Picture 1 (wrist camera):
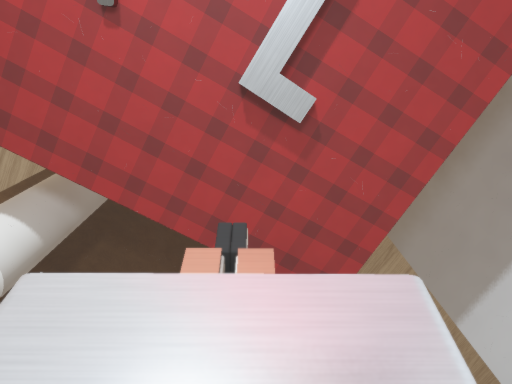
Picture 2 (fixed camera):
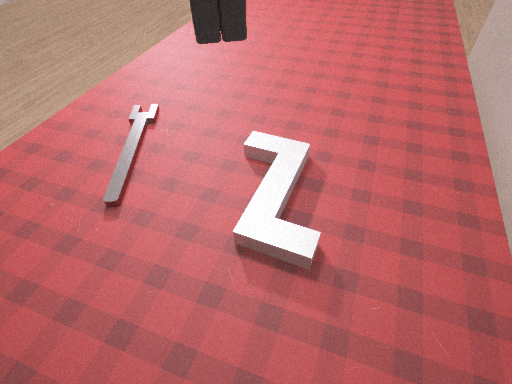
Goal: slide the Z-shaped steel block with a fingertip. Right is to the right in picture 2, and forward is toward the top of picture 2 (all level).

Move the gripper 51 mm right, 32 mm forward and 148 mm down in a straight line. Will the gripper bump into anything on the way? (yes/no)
no
